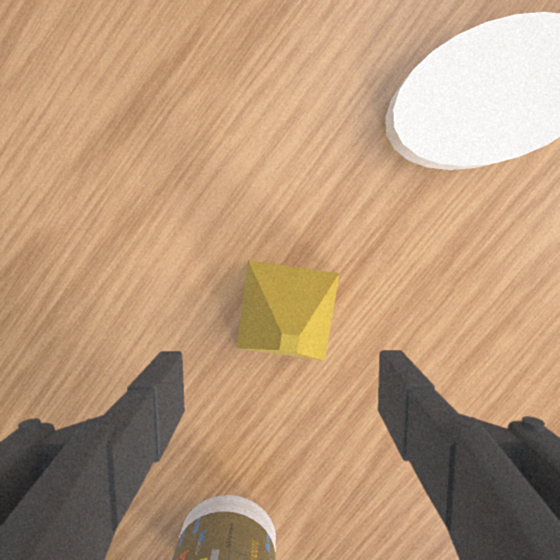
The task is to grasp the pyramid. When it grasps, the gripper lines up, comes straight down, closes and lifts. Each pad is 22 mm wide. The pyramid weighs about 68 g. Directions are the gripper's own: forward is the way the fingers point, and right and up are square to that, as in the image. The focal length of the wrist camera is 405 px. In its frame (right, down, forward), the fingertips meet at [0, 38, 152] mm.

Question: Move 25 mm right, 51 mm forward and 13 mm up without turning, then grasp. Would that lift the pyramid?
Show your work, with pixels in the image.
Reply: Open fingertips: [257, 317] and [404, 316]
Their height above the table: 44 mm
Way in: clear.
The fingers overlap it by 21 mm from their tips.
Width at the pads: 23 mm
Once gripped, the pads press on it about 20° from head-on.
Weight: about 68 g
Center of mass: [287, 318], 4 mm horizontally from the middle of where it's gripped
The pads can hold that.
Answer: Yes
